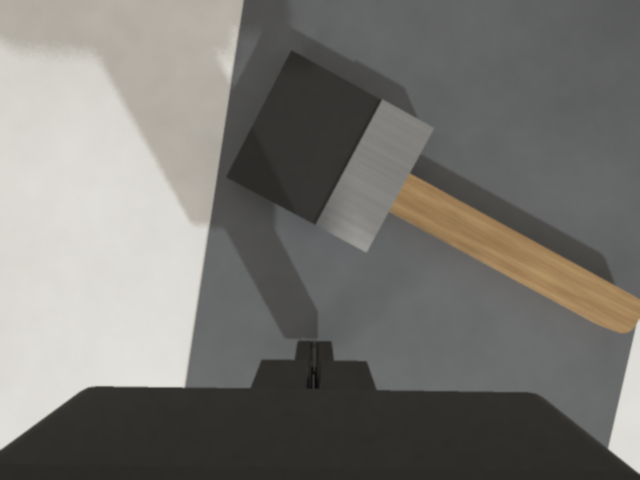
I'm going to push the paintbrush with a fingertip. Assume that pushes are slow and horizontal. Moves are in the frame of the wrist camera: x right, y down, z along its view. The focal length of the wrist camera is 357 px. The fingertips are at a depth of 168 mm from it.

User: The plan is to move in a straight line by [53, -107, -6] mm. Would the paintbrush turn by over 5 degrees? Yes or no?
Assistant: Yes
